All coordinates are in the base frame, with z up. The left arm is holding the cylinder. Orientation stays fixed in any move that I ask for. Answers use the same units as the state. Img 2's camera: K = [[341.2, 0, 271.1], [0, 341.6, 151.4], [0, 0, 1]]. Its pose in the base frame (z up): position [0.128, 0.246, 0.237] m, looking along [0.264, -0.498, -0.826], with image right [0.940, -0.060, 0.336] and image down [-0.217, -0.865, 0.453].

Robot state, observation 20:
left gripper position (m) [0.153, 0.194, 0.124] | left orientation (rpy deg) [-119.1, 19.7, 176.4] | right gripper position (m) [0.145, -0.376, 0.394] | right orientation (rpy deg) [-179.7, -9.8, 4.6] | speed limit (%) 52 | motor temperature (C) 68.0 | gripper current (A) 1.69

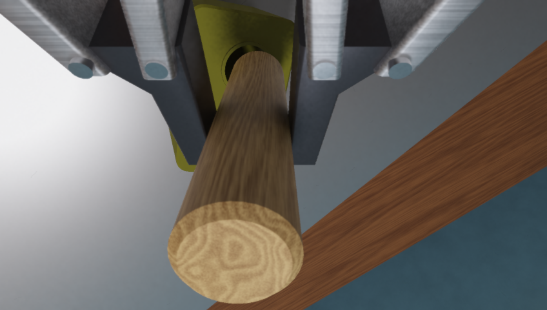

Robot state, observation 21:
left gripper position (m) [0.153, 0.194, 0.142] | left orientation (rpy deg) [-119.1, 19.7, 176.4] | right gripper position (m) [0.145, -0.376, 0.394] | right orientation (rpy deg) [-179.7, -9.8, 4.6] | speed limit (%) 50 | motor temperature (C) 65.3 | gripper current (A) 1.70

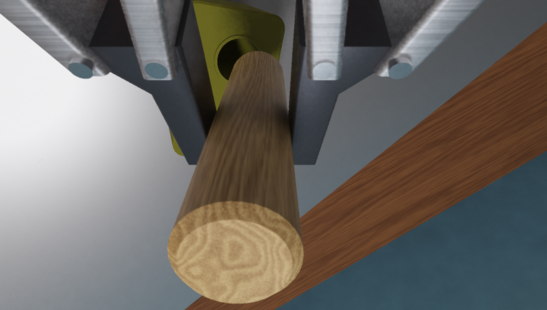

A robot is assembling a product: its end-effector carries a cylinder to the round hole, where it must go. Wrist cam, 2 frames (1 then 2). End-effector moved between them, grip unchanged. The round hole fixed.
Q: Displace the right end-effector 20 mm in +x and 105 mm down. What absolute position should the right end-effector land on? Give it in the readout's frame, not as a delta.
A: [0.165, -0.376, 0.289]
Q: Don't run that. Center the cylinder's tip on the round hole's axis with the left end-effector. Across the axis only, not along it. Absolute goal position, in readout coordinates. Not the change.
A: [0.153, 0.193, 0.142]
